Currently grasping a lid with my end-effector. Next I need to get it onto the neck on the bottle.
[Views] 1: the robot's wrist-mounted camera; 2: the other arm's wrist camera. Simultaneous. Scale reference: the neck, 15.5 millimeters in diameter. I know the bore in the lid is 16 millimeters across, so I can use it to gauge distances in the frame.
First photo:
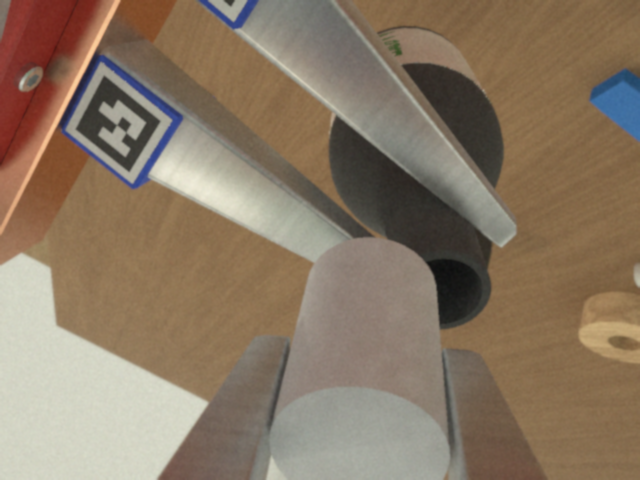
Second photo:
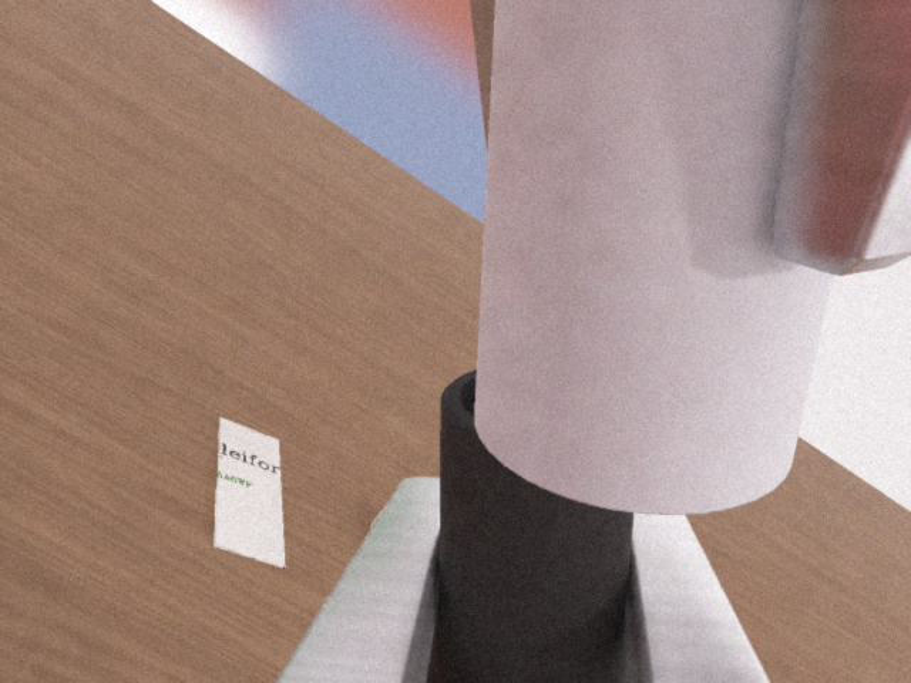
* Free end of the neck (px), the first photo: (441, 292)
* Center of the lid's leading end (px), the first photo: (370, 291)
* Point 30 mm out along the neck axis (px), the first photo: (472, 450)
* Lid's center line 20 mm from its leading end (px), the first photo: (363, 385)
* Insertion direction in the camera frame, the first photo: [0.07, -0.52, 0.85]
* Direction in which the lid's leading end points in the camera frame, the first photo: [0.13, -0.51, 0.85]
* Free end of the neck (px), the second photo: (541, 396)
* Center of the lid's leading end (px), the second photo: (627, 428)
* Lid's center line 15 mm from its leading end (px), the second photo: (658, 197)
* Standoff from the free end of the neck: 2 mm
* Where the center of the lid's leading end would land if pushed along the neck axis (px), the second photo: (624, 460)
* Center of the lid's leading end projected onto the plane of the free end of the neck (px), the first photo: (370, 283)
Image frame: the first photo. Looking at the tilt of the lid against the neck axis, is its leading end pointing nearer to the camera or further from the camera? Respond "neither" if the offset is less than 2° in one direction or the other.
neither
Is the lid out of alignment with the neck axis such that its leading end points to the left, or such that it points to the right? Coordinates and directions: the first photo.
Right
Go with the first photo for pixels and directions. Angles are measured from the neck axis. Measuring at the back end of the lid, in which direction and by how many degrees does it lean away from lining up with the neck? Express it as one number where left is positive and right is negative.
+3°
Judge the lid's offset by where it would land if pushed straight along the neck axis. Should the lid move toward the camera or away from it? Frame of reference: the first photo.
away
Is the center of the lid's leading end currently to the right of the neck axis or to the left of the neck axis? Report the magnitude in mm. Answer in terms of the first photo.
11 mm left
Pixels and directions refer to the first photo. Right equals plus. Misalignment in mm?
-11 mm
